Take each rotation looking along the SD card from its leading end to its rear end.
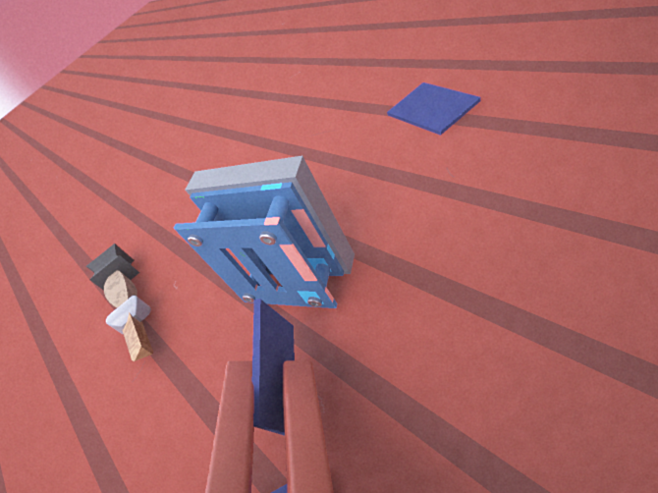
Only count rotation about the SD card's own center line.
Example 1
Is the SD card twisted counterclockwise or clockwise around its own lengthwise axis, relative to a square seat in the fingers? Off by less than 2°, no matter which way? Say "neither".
clockwise
